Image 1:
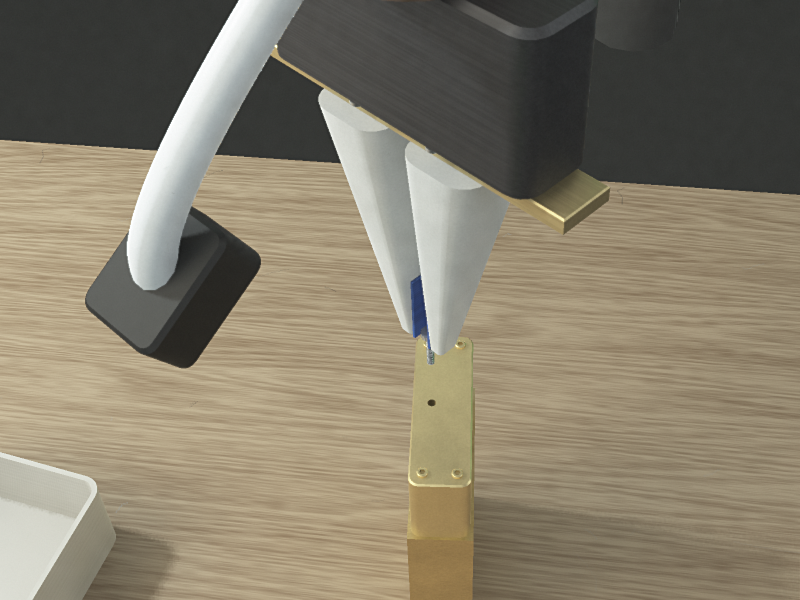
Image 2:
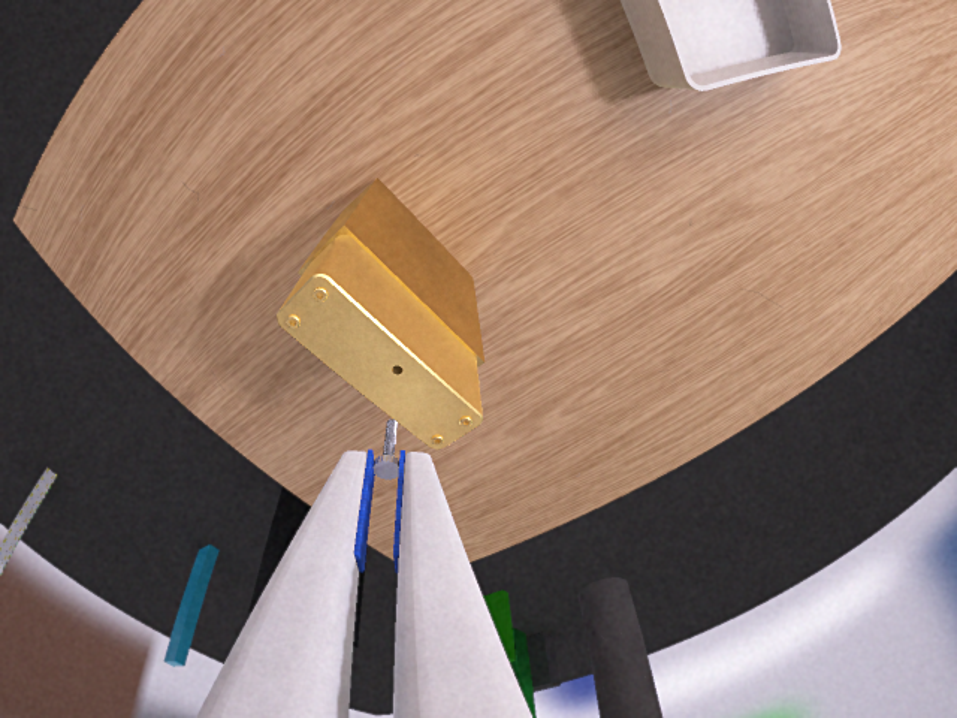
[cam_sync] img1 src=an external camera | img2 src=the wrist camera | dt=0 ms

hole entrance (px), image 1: (431, 402)
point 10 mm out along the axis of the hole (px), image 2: (394, 389)
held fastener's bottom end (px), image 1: (430, 362)
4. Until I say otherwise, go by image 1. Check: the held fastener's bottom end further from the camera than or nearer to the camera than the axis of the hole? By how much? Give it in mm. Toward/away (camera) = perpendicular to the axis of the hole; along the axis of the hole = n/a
further, 0.6 mm
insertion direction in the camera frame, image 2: [-0.05, -0.55, 0.83]
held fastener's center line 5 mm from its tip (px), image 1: (430, 354)
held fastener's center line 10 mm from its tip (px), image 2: (389, 448)
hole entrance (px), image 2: (397, 370)
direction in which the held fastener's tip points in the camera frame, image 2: [-0.06, -0.55, 0.83]
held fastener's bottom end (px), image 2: (392, 422)
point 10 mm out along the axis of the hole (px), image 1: (431, 387)
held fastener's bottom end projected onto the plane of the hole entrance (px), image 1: (431, 401)
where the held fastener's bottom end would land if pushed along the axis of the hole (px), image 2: (398, 371)
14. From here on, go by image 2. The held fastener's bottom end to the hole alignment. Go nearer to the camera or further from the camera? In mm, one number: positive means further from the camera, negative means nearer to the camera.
-0.3
